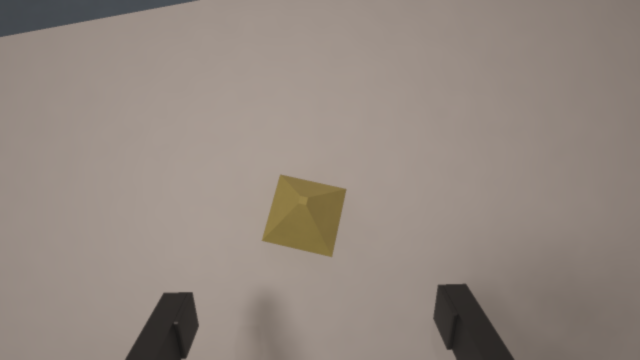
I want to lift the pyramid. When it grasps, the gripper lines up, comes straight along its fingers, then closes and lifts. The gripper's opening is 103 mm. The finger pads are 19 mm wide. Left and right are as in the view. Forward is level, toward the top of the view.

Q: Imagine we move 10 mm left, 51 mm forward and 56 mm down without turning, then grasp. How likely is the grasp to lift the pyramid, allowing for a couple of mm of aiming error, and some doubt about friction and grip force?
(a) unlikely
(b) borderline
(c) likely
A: b

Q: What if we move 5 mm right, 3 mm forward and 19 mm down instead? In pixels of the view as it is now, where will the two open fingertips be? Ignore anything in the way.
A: (220, 301) and (432, 294)

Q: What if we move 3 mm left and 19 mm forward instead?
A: (194, 262) and (424, 256)

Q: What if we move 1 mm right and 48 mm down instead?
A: (225, 304) and (408, 299)

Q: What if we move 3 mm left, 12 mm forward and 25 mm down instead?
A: (209, 281) and (410, 275)

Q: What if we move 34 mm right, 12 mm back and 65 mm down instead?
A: (286, 325) and (458, 319)

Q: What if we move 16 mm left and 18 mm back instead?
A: (152, 355) and (401, 347)

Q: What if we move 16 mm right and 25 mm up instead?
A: (219, 312) and (501, 303)

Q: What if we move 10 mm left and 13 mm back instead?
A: (168, 342) and (414, 334)
